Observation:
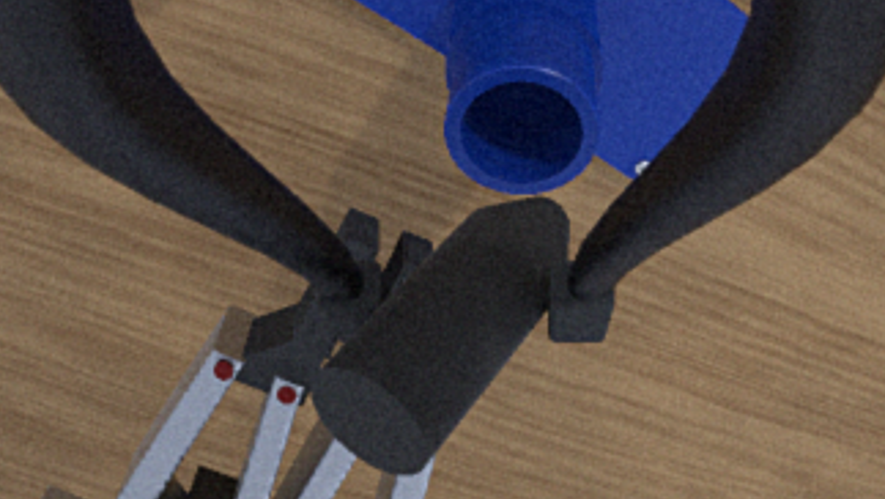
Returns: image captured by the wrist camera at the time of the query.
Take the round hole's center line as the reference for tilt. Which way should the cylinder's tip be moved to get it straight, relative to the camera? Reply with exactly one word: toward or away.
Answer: toward

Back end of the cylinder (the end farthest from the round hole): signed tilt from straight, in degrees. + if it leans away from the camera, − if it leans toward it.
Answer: -2°

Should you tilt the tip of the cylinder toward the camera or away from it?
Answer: toward

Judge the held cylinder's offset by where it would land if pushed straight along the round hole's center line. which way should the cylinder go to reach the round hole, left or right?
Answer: left

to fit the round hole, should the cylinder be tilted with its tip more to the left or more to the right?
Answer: left

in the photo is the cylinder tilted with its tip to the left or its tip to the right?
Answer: right

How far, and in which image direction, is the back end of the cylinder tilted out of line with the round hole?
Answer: 28° to the left

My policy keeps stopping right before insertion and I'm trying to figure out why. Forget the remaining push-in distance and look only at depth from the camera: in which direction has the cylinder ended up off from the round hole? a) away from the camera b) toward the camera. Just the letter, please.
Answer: a

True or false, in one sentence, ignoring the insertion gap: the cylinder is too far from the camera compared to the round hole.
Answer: True, it is too far from the camera.

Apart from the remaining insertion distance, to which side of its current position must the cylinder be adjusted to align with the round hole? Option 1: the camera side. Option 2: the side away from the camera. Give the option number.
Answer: 1
